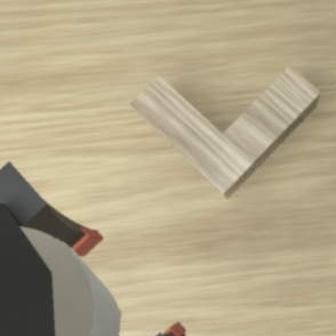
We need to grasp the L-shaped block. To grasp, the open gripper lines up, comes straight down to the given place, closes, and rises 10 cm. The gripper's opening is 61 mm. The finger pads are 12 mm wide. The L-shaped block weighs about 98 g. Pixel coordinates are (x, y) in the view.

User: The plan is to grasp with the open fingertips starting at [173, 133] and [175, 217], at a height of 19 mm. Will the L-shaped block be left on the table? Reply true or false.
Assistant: true
